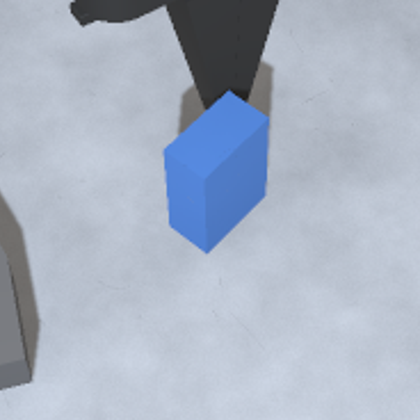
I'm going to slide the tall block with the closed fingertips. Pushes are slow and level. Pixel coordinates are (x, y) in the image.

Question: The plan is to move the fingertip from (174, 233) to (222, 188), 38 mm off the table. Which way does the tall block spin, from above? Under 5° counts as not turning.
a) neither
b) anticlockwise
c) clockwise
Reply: b
